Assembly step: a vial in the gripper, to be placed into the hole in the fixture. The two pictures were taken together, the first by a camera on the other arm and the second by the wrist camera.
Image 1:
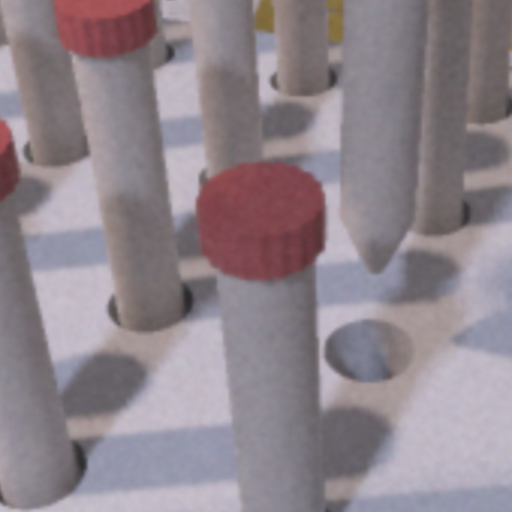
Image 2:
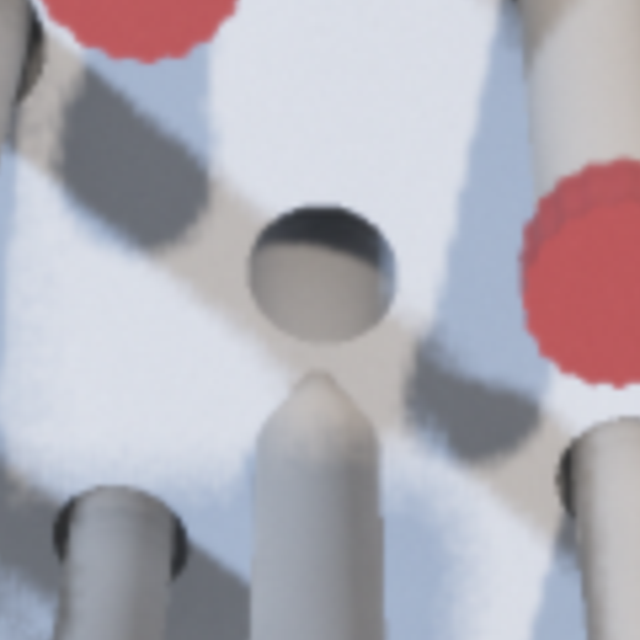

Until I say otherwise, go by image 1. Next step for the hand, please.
It's lined up and straight, so guide it straight in.
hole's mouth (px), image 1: (369, 350)
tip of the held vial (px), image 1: (375, 268)
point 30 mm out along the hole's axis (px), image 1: (368, 194)
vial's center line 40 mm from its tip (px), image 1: (385, 21)
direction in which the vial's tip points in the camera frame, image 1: [0.00, 0.81, 0.59]
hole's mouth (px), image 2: (322, 276)
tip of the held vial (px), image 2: (318, 382)
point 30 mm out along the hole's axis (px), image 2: (315, 462)
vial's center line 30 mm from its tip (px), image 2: (317, 604)
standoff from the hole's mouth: 0.0162 m
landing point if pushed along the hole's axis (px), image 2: (322, 286)
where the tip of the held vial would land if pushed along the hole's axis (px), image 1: (375, 348)
